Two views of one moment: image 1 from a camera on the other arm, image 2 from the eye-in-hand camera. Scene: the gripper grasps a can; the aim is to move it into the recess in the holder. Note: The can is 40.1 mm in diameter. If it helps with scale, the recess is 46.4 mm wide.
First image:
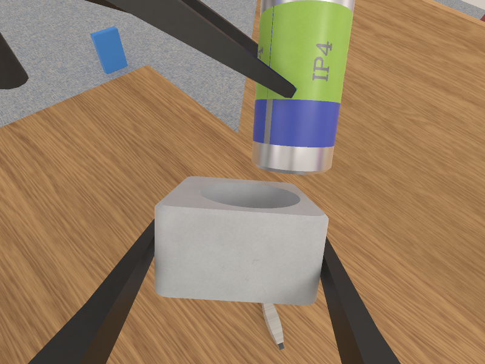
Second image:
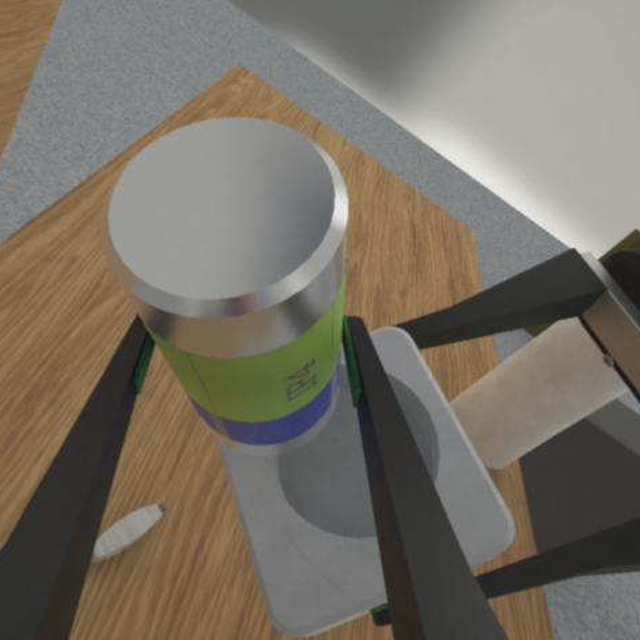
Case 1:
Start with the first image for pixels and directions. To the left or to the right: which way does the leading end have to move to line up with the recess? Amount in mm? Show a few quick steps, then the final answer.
Leading end at [289, 166], recess at [249, 193]
Gap along the axis ≈ 11.9 mm
Pushed straight in, it lands at [287, 188]
Its miss has a component of 37.1 px to the right
Scale that way ≈ 2.03 px/mm
Offset = 37.1 / 2.03 = 18.3 mm
Answer: left, 18.3 mm
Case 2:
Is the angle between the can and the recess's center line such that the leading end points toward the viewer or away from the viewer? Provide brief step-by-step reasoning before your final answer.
If it were straight, the can would be seen about 83° from end-on
It's seen about 79° from end-on
Its tail end leans 83 - 79 = 4° toward the viewer, so its leading end points away from the viewer
Answer: away
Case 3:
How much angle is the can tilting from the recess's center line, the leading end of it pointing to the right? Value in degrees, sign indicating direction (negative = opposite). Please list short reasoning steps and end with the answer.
Leading end at [289, 166]
50 mm back along its center line: [300, 60]
If it were straight, that would be at [301, 62]
The difference has a component of 2.0 px to the left
At about 2.16 px/mm, that's 2.0 / 2.16 = 0.9 mm
Its tail end leans asin(0.9 / 50) = 1° that way, so its leading end points to the right
Answer: 1
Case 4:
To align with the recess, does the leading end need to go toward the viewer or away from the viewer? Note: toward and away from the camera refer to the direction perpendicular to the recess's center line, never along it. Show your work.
The first image: leading end at [289, 166], recess at [249, 193]
The second image: leading end at [266, 383], recess at [351, 444]
Let g be the gap along the axis, d the offset away from the first image's camera, and s the offset to the right in the first image
s ≈ 18.3 mm
In the first image it looks 15.5 mm out along the axis: 0.97 g + 0.23 d - 0.02 s = 15.5
In the second image it looks -21.1 mm across the axis (right is positive): -0.99 d - 0.15 s = -21.1
Solving: g = 12.0 mm, d = 18.5 mm
Answer: toward
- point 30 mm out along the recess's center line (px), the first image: [255, 127]
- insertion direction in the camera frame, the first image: [-0.07, 0.98, 0.20]
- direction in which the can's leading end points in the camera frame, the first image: [-0.05, 0.96, 0.27]
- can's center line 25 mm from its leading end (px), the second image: [257, 347]
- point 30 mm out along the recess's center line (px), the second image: [347, 410]
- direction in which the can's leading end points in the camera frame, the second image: [0.11, 0.55, 0.82]
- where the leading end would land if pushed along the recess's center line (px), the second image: [272, 397]
